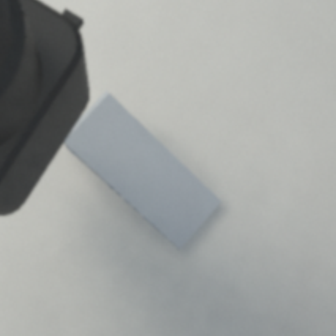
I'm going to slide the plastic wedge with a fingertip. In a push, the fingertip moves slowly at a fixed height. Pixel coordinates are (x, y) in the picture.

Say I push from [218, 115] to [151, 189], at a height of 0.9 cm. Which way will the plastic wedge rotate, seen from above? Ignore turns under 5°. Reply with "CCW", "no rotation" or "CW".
CW
